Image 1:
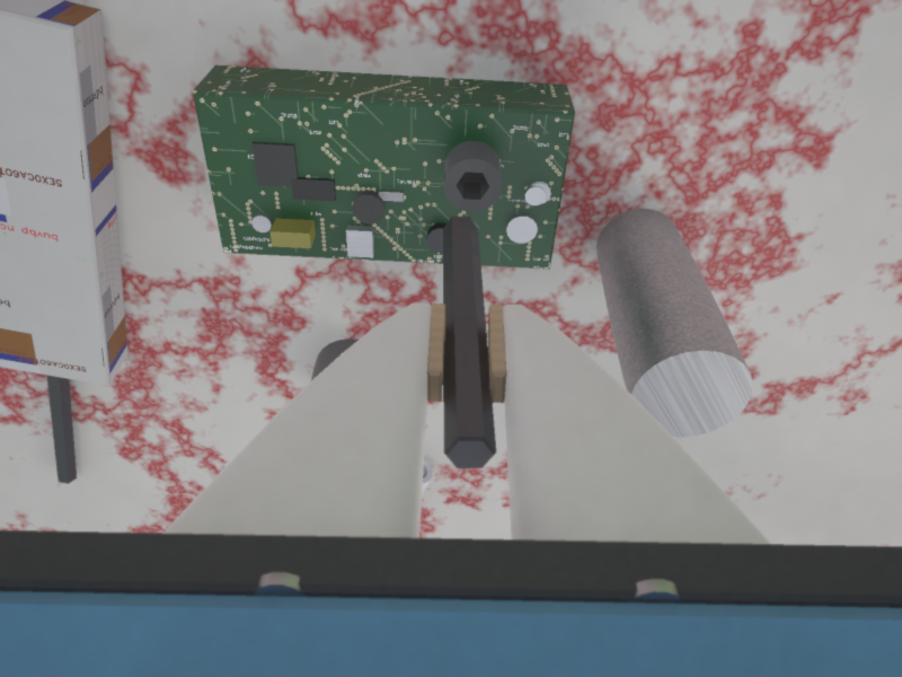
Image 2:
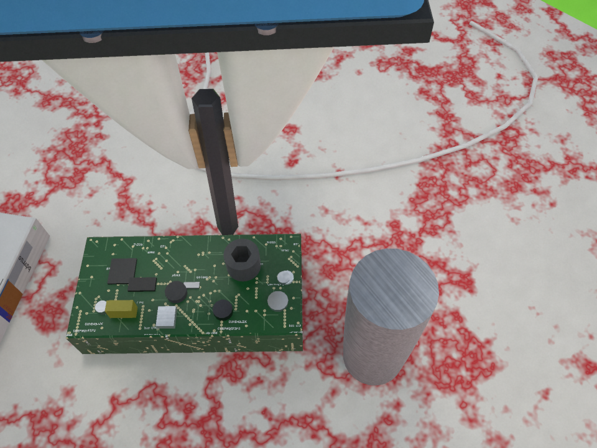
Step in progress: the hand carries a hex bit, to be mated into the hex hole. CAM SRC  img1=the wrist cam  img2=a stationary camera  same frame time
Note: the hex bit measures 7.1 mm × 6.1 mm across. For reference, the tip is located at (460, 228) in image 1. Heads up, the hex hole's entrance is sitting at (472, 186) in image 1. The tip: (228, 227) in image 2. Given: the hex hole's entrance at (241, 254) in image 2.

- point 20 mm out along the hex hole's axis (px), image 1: (473, 232)
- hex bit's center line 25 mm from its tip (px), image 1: (463, 299)
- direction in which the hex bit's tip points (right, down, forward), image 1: [-0.02, -0.62, 0.79]
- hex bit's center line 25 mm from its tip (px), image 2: (220, 183)
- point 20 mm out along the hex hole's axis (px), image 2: (235, 225)
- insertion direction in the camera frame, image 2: [0.01, 0.52, 0.86]
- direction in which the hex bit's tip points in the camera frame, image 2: [-0.02, 0.53, 0.85]
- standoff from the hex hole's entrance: 19 mm
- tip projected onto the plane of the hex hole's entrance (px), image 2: (234, 254)
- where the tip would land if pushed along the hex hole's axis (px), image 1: (461, 185)
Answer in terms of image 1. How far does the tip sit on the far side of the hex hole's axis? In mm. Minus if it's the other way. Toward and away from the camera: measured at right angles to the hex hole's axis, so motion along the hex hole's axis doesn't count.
0
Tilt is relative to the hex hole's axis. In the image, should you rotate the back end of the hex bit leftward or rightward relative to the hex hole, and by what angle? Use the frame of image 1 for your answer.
Leftward, 2°
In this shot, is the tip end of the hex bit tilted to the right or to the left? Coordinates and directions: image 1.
It's tilted to the left.
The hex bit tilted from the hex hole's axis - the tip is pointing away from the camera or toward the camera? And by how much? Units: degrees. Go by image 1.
away, 1°
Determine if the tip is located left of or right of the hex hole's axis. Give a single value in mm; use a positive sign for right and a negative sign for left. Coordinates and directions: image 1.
-3
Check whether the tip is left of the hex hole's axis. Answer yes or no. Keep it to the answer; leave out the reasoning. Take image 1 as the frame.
yes
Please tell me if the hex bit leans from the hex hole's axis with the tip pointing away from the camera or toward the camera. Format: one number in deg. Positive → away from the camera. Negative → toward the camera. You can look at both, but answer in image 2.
-1
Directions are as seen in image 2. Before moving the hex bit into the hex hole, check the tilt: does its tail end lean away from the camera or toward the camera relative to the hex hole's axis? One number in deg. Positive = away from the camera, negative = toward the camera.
1
